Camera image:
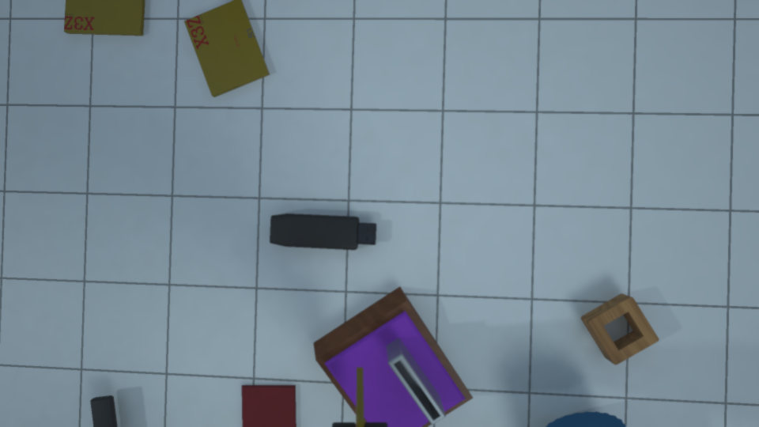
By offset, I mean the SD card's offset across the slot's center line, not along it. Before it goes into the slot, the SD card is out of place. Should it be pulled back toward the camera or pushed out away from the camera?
Pulled back
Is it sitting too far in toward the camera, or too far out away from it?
Too far out away from it
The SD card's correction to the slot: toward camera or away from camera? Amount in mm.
Toward camera, 0.7 mm.
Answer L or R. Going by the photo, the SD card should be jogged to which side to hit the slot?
R
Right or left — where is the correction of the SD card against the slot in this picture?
Right
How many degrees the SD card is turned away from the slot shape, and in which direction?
35° clockwise
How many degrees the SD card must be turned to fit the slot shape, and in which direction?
35° counterclockwise
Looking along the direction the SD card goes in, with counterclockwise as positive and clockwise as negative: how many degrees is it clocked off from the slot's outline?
-35°
